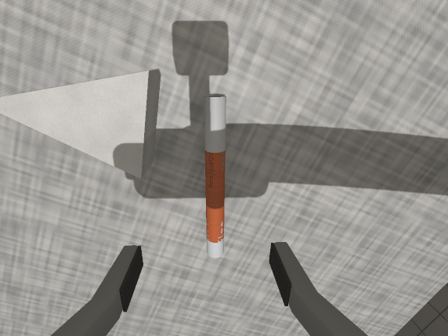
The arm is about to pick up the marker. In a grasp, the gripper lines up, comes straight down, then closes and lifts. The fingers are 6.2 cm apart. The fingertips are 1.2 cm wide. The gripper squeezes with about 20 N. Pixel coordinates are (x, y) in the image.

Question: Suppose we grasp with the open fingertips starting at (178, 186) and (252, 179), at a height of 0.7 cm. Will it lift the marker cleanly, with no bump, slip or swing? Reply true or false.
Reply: true
